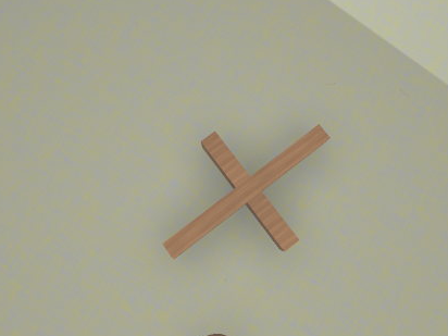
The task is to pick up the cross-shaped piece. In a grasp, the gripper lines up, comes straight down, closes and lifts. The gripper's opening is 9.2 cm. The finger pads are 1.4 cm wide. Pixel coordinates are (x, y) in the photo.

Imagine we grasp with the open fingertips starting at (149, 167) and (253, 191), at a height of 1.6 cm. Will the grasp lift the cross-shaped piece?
No.
